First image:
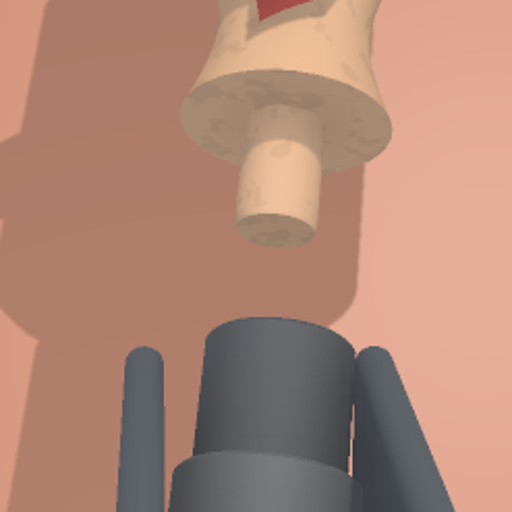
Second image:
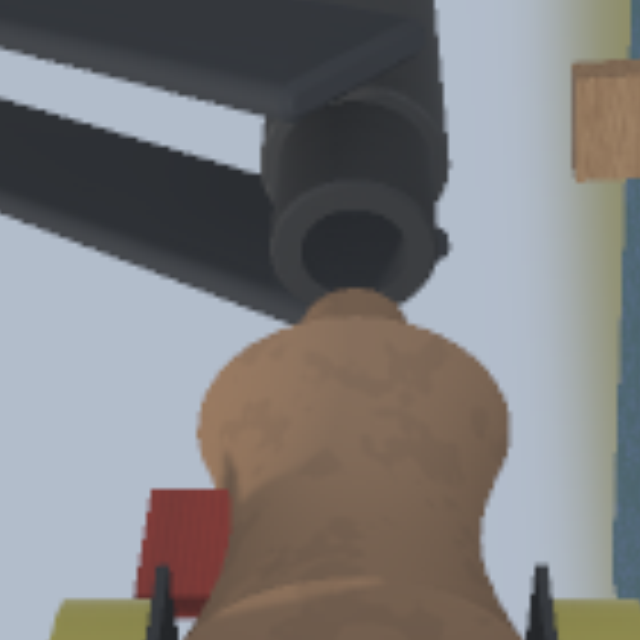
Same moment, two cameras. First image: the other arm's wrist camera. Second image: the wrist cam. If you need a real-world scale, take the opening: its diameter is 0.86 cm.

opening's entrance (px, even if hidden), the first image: [280, 344]
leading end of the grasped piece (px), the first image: [275, 231]
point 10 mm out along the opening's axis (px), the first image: [289, 243]
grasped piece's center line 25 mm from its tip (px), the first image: [295, 9]
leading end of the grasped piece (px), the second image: [355, 328]
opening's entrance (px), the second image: [354, 253]
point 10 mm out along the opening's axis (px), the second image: [353, 333]
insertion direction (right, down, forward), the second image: [-0.03, -0.63, 0.78]
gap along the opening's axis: 11.3 mm
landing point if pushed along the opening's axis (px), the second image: [355, 238]
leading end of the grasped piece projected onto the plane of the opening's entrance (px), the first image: [264, 344]
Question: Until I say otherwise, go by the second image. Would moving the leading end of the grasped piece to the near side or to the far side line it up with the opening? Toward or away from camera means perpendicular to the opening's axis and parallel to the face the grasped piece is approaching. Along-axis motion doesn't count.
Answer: far side
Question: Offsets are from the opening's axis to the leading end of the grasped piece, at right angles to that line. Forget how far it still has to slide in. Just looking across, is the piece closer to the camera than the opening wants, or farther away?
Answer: closer
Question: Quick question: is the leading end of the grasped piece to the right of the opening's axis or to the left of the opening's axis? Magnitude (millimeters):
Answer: right, 0.1 mm
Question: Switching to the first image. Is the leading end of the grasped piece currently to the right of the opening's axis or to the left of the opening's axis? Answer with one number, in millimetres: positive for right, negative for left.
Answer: -1.5
